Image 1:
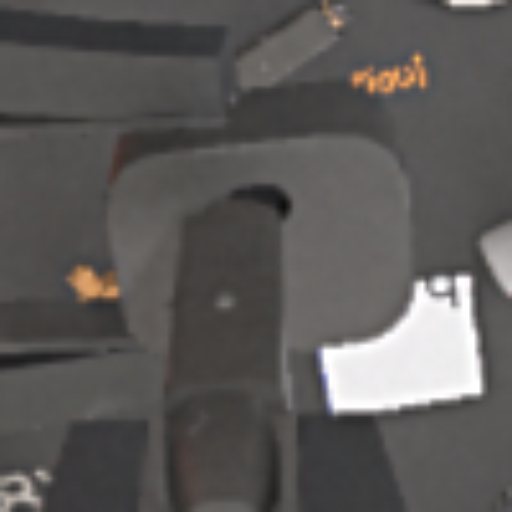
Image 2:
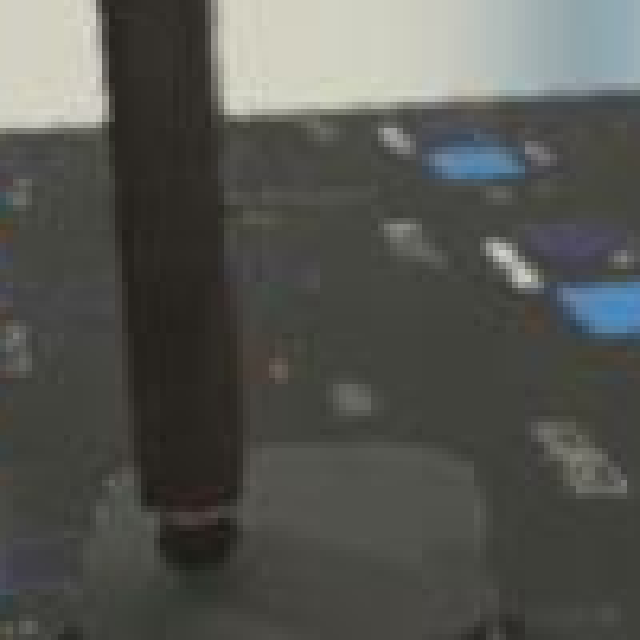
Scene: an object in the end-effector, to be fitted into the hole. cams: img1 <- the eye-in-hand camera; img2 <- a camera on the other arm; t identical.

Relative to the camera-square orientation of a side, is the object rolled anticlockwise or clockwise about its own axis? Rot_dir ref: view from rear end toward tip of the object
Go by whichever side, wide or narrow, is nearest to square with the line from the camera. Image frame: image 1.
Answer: Anticlockwise
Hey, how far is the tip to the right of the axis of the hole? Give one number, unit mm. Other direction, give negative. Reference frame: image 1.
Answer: -2.8
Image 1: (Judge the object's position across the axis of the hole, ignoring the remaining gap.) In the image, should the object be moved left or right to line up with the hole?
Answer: Right
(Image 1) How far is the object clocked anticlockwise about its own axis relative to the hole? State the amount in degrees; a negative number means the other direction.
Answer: 0
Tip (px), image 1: (233, 214)
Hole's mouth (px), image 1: (258, 207)
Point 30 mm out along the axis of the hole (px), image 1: (257, 353)
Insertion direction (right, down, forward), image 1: [-0.04, -0.48, 0.88]
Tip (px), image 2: (199, 549)
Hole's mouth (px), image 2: (197, 536)
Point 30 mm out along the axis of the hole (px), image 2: (165, 99)
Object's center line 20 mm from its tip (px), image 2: (178, 260)
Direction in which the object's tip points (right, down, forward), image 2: [0.03, 0.93, 0.36]
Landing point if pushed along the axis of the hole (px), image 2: (199, 554)
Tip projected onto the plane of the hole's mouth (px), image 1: (233, 212)
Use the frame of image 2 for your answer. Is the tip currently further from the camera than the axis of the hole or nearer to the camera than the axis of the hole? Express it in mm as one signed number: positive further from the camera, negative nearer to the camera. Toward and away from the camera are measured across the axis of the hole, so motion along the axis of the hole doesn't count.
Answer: -2.9
